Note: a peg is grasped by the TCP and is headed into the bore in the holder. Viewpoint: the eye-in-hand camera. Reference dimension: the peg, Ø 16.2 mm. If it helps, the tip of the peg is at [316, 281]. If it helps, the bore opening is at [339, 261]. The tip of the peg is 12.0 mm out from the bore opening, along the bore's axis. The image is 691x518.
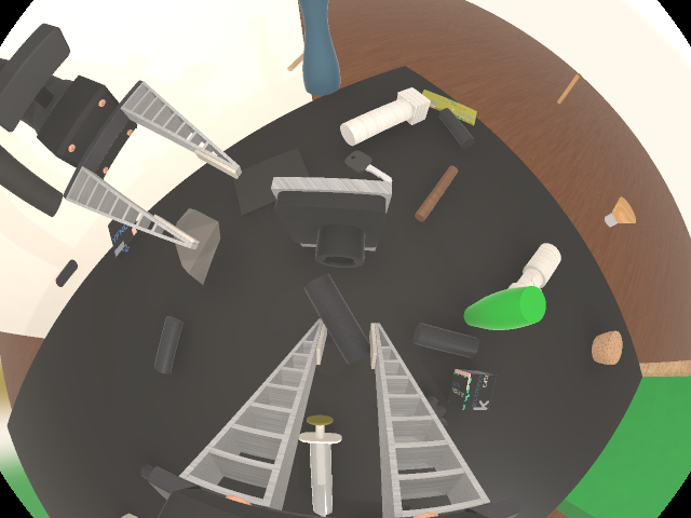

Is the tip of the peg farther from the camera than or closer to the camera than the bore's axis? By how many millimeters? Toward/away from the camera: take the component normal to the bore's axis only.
Unclear from this view: probably between 1.0 mm closer and 9.0 mm farther. I'd look again from closer, or from another side.
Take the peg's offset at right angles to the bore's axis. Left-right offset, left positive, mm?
11.7 mm
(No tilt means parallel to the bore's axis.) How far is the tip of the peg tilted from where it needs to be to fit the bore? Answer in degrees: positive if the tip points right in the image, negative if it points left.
-34°
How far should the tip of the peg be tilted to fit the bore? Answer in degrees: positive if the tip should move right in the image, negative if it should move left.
+34°
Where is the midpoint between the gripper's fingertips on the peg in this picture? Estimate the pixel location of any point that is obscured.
[348, 328]
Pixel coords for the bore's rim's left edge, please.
[324, 260]
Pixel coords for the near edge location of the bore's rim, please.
[340, 257]
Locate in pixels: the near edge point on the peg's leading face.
[316, 278]
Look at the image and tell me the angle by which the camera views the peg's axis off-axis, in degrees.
80°
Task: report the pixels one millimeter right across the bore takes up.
1.8
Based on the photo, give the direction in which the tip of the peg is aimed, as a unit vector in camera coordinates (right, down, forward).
[-0.50, -0.84, 0.20]
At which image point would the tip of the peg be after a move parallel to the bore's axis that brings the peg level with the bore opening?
[318, 260]
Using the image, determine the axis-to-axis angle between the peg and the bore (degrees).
34°
